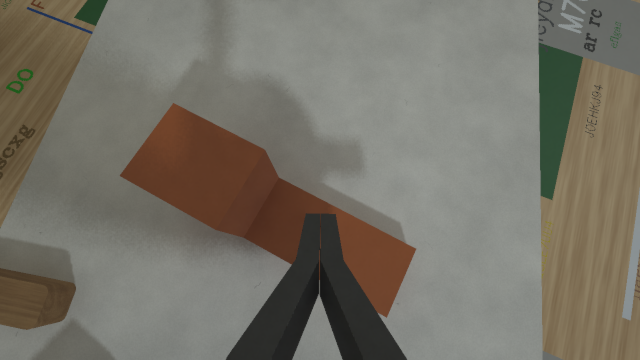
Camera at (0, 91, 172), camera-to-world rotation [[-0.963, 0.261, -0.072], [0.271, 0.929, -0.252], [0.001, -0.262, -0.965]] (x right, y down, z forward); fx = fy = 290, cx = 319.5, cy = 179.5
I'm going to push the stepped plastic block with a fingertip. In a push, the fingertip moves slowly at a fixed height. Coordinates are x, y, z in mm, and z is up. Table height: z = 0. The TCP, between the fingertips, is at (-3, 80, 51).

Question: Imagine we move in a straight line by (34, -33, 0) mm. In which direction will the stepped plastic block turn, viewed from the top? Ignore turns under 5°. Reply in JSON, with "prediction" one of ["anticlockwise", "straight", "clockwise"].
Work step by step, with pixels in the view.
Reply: The push goes from (320, 231) to (223, 179).
In the view, it goes mostly left.
The center of mass is at (254, 201). Projected to the push's height, it's at (239, 188).
The push's line passes through the center of mass.
Pushing left, through the center of mass, slides it with almost no turn.
Answer: {"prediction": "straight"}
